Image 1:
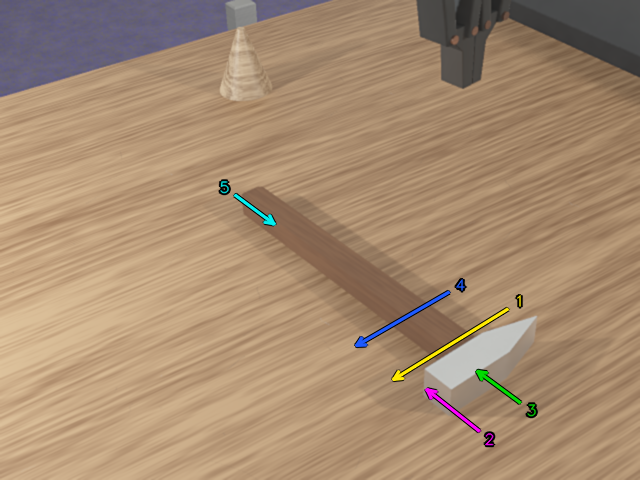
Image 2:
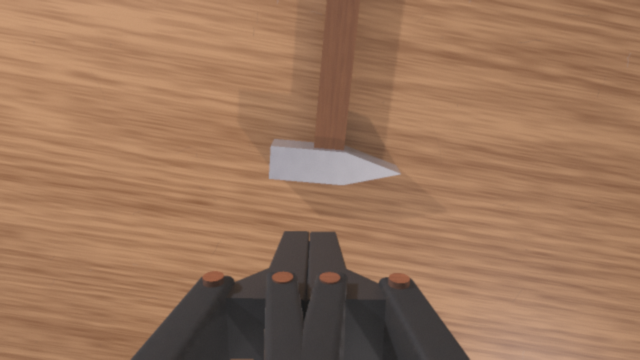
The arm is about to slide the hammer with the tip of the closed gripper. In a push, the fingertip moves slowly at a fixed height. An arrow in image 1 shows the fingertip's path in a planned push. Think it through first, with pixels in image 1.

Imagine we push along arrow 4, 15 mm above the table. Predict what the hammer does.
Center of mass: (455, 349)
Path: (448, 292) to (356, 345)
Looking along the push, its line passes 42 mm right of the center of mass.
Pushing on the right turns it counterclockwise.
Answer: It slides, and turns counterclockwise by about 55° (seen from above).
